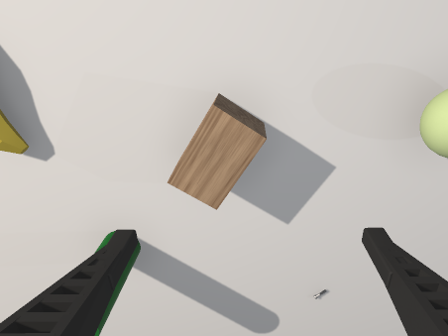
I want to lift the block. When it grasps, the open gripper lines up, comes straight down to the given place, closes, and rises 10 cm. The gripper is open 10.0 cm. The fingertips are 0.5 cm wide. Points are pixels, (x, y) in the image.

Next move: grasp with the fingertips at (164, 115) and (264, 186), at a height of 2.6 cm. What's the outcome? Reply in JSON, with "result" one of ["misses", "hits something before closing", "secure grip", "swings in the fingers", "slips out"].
{"result": "secure grip"}
